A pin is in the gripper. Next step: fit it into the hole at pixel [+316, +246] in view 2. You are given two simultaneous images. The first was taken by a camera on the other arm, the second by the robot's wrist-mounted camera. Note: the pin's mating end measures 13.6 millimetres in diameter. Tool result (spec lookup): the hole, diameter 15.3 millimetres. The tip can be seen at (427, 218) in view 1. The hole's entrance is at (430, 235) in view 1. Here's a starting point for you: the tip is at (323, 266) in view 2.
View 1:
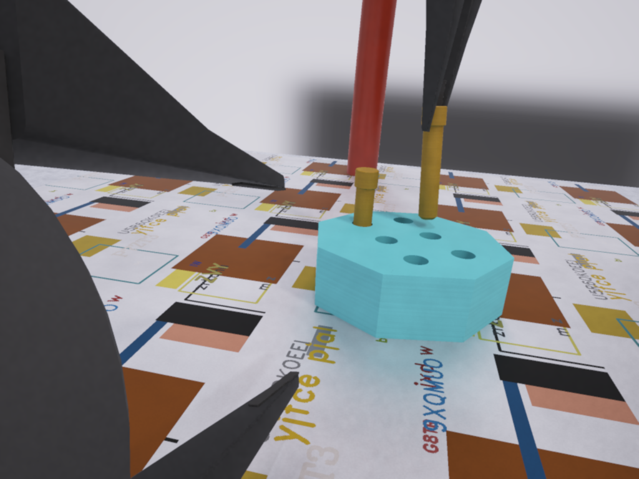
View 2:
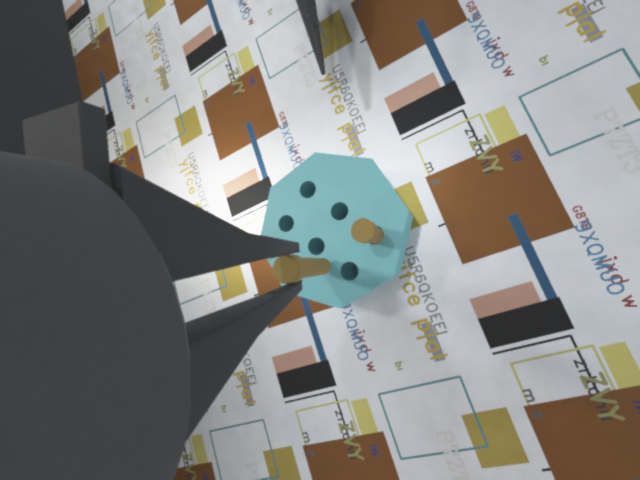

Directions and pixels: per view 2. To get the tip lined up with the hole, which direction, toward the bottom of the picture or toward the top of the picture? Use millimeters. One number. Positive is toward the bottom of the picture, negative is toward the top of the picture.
-16.4
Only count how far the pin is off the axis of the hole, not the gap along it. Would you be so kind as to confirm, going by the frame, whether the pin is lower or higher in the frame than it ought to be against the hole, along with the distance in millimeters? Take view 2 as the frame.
Lower, 16.4 mm
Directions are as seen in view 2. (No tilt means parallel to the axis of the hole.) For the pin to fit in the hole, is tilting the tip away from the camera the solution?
No
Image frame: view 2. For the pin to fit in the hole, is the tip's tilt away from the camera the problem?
Yes
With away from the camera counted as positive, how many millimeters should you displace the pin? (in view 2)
9.6 mm
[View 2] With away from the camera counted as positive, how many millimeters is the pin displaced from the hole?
-9.6 mm
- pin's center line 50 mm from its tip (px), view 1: (431, 149)
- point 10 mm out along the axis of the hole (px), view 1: (432, 222)
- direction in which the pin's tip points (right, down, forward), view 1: [0.01, 0.95, 0.31]
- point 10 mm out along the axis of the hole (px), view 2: (311, 245)
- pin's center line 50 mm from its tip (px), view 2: (302, 267)
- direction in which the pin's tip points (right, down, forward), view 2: [0.28, 0.07, 0.96]
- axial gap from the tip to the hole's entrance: 7.0 mm
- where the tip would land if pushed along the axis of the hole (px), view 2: (326, 266)
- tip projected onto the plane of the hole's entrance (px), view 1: (426, 227)
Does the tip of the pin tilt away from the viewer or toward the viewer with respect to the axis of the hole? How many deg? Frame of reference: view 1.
toward, 1.4°
